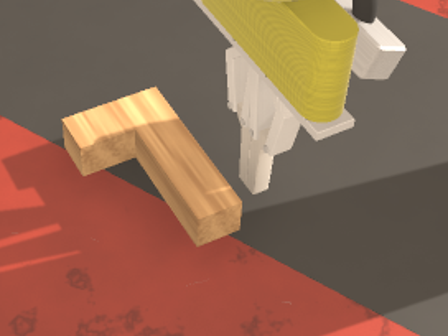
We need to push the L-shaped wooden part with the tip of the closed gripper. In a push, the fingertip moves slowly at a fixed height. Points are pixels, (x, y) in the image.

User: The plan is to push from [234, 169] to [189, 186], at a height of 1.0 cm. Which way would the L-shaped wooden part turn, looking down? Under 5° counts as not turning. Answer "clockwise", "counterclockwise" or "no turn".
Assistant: clockwise
